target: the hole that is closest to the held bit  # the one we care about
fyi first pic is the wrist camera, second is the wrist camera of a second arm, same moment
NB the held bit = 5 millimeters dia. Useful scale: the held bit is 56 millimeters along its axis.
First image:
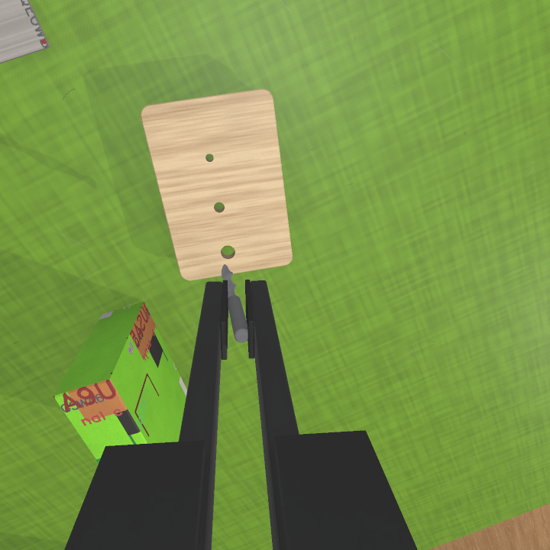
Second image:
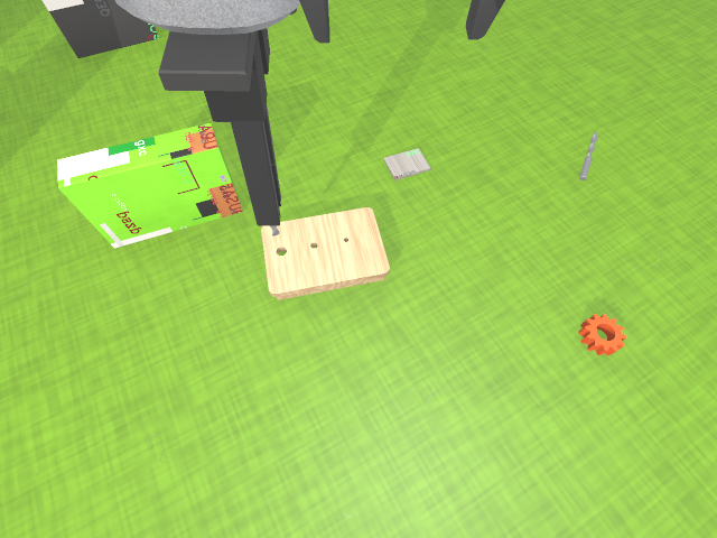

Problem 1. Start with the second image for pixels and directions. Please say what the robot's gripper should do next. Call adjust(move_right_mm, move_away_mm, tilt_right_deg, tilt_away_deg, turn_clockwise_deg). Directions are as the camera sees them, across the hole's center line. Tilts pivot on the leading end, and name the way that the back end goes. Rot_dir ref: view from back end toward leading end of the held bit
adjust(0.4, -0.7, 1, 6, 0)
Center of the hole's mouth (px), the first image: (227, 252)
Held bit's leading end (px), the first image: (226, 269)
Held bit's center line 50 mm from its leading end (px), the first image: (240, 327)
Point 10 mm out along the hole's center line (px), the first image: (227, 259)
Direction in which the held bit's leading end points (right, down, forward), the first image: [-0.20, -0.39, 0.90]
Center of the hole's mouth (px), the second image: (281, 251)
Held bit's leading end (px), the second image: (275, 233)
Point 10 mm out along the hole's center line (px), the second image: (279, 243)
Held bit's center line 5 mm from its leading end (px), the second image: (274, 230)
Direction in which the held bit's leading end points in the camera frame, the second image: [-0.02, 0.40, 0.92]
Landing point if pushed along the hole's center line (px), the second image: (280, 250)
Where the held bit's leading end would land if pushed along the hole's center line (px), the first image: (226, 253)
